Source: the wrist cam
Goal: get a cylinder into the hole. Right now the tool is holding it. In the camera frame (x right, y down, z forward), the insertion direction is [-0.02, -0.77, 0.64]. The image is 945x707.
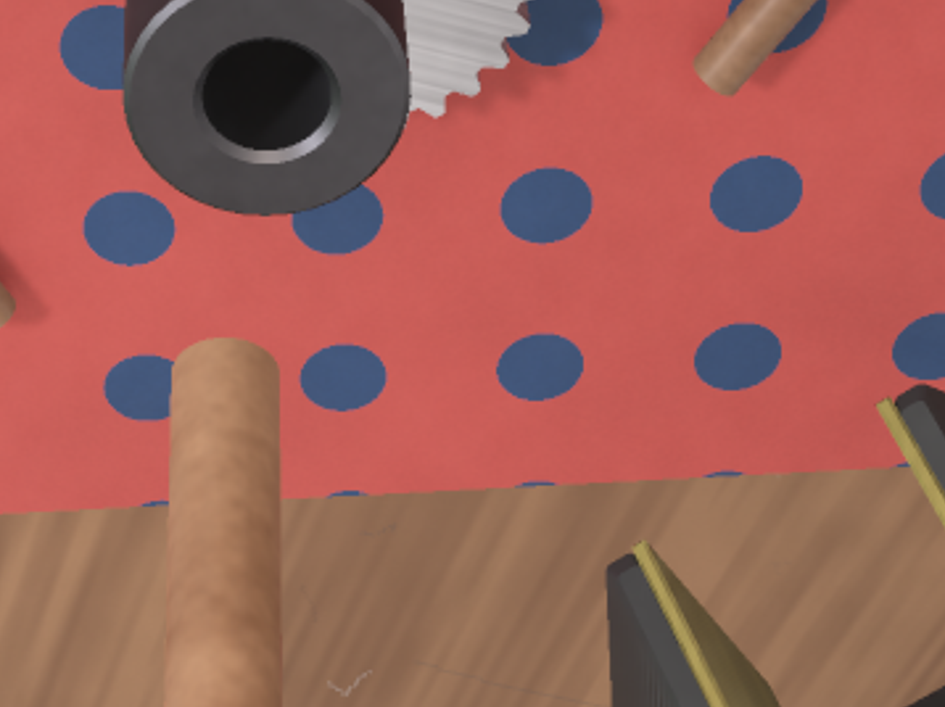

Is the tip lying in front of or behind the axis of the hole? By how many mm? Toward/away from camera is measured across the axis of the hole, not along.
Behind, 17 mm

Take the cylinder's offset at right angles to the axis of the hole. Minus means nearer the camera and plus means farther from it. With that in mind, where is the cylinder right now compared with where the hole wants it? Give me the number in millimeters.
+17 mm

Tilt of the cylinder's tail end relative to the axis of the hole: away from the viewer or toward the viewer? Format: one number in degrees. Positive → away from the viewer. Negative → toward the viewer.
8

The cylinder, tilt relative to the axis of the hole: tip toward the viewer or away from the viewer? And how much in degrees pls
Toward, 8°

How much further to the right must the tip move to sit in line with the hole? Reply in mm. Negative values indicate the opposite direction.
3
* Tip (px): (225, 374)
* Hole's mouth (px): (267, 102)
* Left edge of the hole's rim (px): (202, 103)
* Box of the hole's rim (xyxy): [202, 45, 332, 156]
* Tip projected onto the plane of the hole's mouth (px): (224, 335)
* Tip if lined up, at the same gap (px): (268, 140)
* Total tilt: 8°
